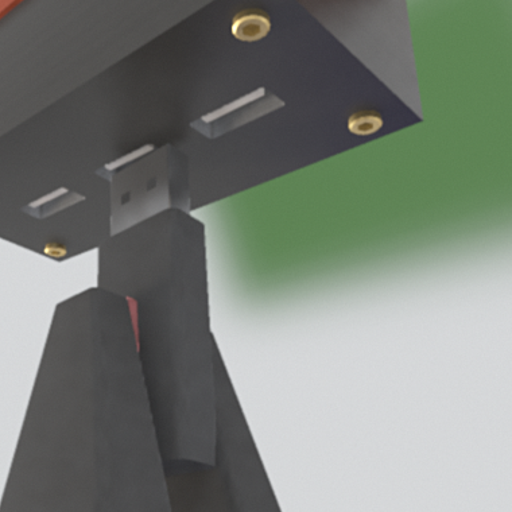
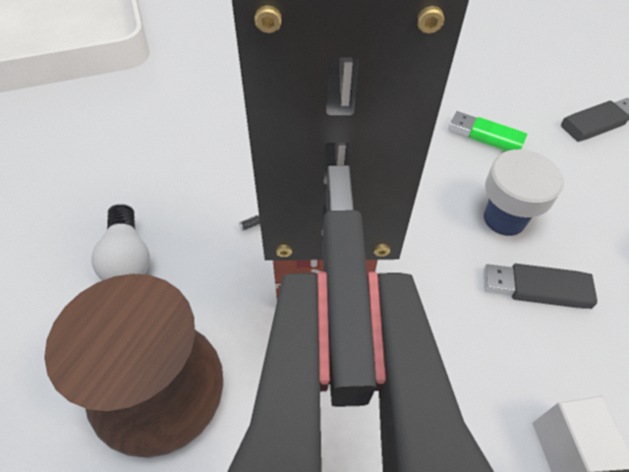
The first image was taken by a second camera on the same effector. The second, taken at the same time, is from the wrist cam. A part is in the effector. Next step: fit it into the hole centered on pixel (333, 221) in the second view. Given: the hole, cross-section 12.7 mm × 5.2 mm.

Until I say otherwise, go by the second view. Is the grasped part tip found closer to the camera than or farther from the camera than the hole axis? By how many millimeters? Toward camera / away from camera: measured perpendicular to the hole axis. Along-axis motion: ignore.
16.1 mm closer
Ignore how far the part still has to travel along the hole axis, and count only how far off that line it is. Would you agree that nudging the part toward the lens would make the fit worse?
Yes
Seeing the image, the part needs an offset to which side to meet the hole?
The left
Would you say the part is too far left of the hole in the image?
No
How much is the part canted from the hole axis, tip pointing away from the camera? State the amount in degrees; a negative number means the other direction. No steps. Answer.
-5.1
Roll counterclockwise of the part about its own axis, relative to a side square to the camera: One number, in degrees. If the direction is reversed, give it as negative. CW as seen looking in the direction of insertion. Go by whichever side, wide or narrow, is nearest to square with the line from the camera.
-5.4
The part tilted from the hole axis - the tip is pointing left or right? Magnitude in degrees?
1.0 degrees left
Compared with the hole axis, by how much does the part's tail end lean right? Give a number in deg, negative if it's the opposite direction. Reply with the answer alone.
+1.0
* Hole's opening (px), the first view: (235, 114)
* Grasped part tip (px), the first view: (148, 165)
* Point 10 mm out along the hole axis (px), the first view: (236, 177)
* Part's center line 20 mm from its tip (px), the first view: (150, 283)
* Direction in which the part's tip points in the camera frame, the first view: [0.02, -0.88, 0.48]
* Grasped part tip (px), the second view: (337, 182)
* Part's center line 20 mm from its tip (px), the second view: (343, 265)
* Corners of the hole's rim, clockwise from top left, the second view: (323, 204), (345, 204), (342, 236), (321, 236)
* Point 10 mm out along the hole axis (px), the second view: (334, 255)
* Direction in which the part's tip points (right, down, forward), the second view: [-0.04, -0.86, 0.50]
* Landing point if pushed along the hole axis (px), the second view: (336, 176)
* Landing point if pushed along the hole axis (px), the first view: (148, 155)
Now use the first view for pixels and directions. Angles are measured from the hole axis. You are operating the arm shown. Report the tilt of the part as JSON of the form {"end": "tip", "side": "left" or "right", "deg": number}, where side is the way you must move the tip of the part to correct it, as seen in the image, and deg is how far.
{"end": "tip", "side": "right", "deg": 2.9}
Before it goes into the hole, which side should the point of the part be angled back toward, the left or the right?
It should be angled back toward the right.
